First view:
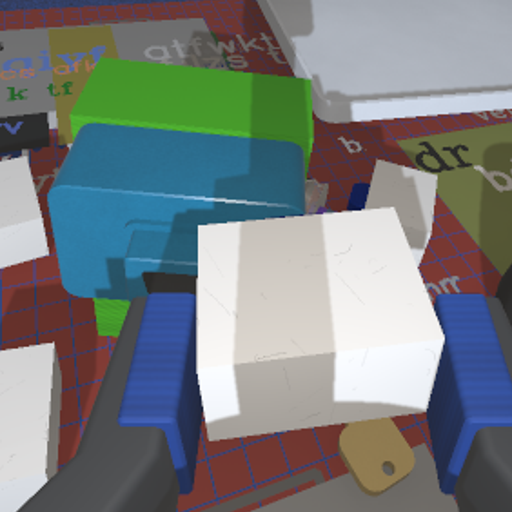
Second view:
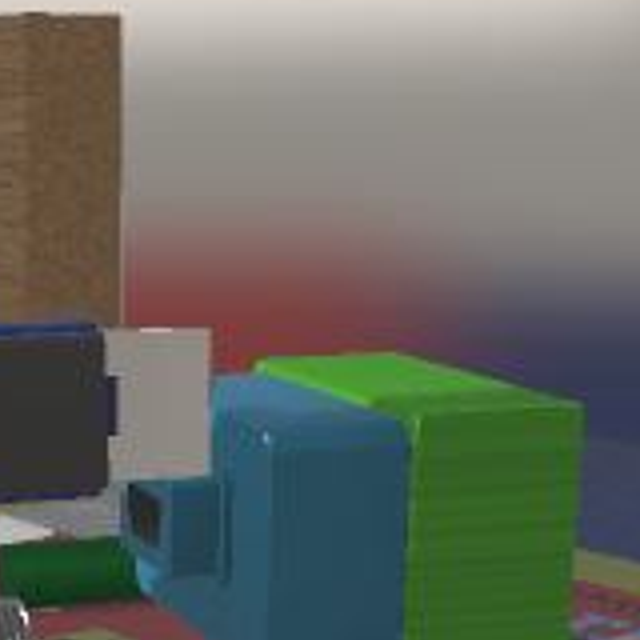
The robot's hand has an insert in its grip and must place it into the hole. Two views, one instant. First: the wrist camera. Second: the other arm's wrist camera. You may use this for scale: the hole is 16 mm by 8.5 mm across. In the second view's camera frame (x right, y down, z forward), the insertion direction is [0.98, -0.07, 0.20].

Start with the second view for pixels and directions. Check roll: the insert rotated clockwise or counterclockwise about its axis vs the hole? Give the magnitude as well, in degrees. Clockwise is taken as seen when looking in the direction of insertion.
Counterclockwise, 7°

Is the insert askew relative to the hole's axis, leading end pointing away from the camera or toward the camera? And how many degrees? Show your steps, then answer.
Leading end at (193, 396)
10 mm back along its center line: (132, 399)
If it were straight, that would be at (129, 400)
The difference has a component of 3.0 px toward the camera
At about 2.3 px/mm, that's 3.0 / 2.3 = 1.3 mm
Its rear end leans asin(1.3 / 10) = 7° that way, so its leading end points away from the camera
=> Away, 7°

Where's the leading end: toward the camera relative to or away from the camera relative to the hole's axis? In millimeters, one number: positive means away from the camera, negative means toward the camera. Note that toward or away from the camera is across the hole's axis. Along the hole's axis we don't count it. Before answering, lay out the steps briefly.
The second view: leading end at (193, 396), hole at (143, 515)
The first view: leading end at (292, 226), hole at (178, 285)
Let g be the gap along the axis, d the offset away from the second view's camera, and s the offset downward in the second view
s ≈ -18.0 mm
In the second view it looks -8.5 mm out along the axis: 0.94 g + 0.34 d + 0.01 s = -8.5
In the first view it looks 20.2 mm across the axis (right is positive): -0.95 d + 0.32 s = 20.2
Solving: g = 1.0 mm, d = -27.3 mm
=> -27.3
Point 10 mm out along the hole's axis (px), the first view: (170, 325)
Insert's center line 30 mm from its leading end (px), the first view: (316, 364)
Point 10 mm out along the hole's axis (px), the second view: (85, 519)
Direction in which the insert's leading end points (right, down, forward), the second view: [0.94, -0.05, 0.32]
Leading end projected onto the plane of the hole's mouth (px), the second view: (199, 396)
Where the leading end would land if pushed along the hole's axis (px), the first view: (292, 222)

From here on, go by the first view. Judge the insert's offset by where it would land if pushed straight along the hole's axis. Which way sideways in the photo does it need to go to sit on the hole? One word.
left
